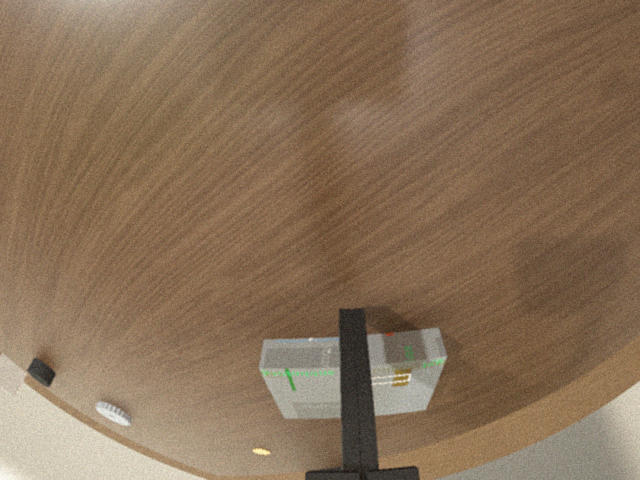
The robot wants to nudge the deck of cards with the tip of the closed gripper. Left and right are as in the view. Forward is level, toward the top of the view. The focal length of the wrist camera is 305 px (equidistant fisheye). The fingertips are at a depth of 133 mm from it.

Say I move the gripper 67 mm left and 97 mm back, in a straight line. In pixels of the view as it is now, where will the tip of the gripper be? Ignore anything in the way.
(244, 401)

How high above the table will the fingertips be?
12 mm

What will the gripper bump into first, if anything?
The deck of cards

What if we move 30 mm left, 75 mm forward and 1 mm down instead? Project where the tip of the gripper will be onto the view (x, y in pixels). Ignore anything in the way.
(268, 147)

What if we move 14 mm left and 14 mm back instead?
(319, 334)

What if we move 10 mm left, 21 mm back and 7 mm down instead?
(328, 332)

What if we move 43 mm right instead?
(442, 313)
